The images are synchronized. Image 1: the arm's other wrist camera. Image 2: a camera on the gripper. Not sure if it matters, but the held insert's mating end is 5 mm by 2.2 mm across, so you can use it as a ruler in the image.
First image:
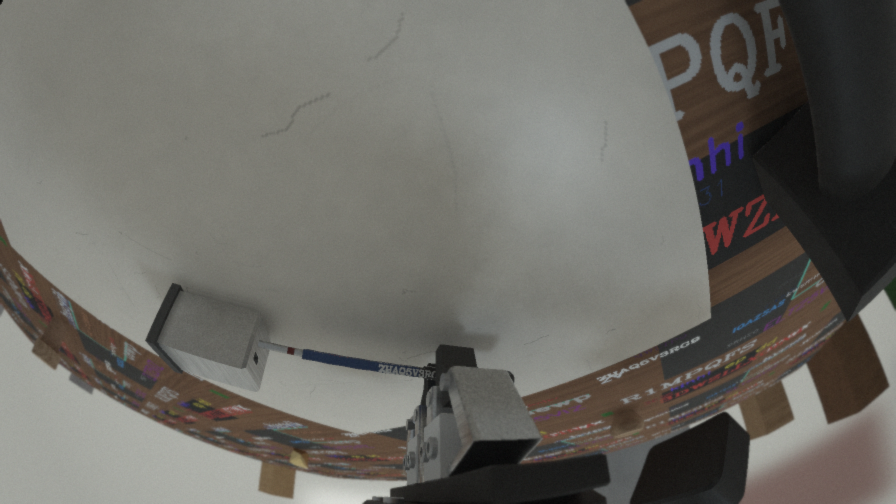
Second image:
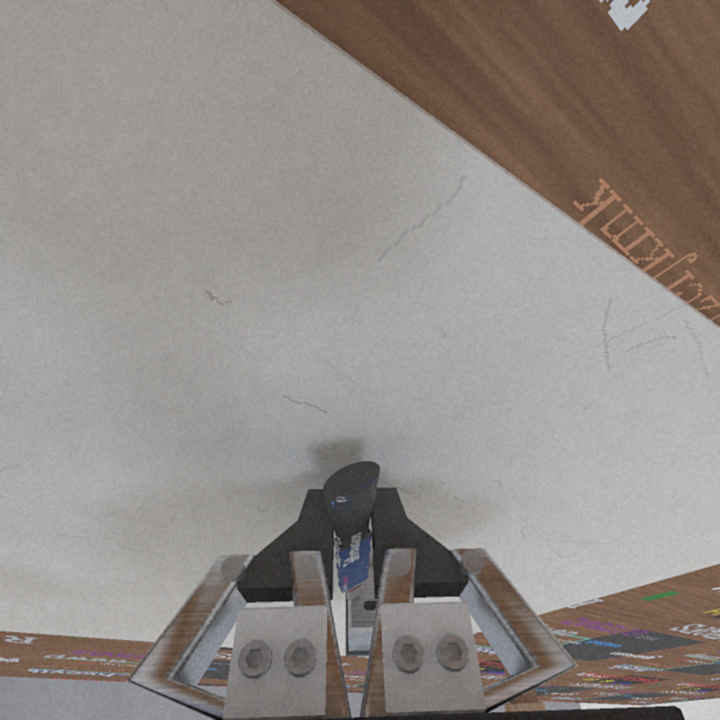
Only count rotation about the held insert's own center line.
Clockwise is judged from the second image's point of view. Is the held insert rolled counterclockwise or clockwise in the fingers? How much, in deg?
26.4° counterclockwise
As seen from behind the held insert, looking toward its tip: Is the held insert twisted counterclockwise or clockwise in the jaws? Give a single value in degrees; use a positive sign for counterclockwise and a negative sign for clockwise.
+26.4
